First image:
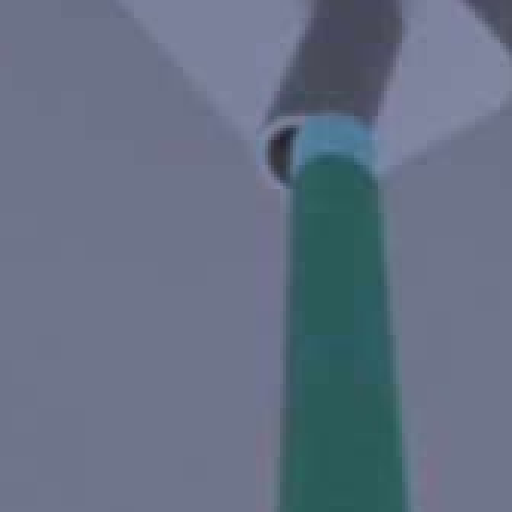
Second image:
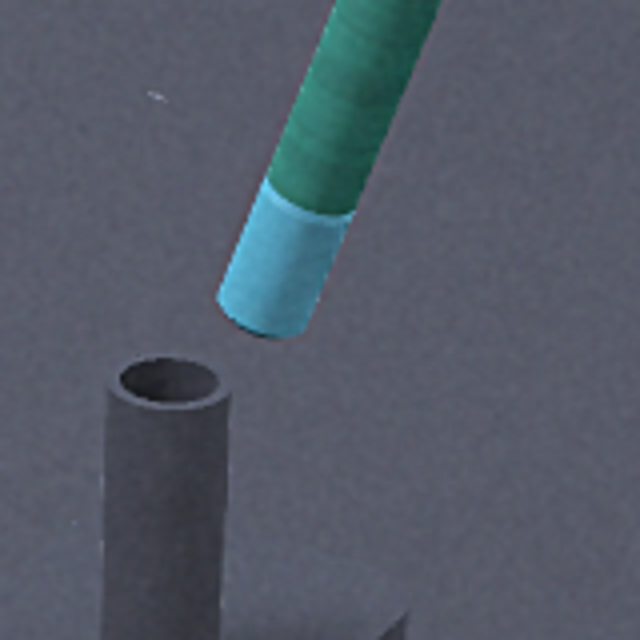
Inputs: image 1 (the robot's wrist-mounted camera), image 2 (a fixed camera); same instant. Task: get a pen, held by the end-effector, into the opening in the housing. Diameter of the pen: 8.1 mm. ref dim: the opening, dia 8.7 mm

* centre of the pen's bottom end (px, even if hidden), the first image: (333, 147)
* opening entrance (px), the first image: (306, 159)
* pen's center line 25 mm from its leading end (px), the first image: (335, 232)
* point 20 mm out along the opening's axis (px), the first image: (268, 263)
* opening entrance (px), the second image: (169, 380)
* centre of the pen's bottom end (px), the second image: (258, 318)
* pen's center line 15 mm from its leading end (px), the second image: (316, 177)
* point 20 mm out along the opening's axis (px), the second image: (177, 174)
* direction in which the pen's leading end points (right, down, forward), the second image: [-0.29, 0.83, 0.47]
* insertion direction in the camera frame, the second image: [-0.01, 0.92, 0.40]
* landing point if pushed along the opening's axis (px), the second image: (255, 392)
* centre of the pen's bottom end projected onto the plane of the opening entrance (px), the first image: (345, 112)

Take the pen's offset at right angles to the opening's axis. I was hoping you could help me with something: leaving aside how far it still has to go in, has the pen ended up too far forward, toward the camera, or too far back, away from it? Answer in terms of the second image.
forward

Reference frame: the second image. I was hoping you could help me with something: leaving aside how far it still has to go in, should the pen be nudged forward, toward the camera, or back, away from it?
back

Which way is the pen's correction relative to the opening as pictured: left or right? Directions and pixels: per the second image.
Left

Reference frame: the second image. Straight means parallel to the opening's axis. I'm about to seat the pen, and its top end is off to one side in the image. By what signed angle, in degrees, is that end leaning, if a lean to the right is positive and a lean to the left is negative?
16.8°

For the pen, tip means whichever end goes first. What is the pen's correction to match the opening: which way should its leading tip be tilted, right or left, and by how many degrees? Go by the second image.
Right, 16.8 degrees

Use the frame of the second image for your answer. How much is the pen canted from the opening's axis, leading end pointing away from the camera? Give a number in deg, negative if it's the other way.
4.7

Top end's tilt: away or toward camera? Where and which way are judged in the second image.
toward
